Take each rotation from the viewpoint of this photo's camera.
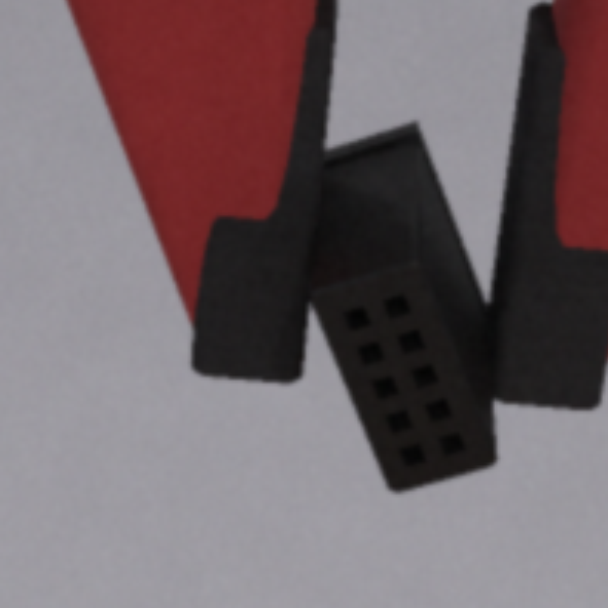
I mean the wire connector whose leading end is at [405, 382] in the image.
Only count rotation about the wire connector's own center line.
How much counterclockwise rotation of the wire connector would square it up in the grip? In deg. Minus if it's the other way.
-25
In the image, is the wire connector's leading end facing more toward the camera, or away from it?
Toward
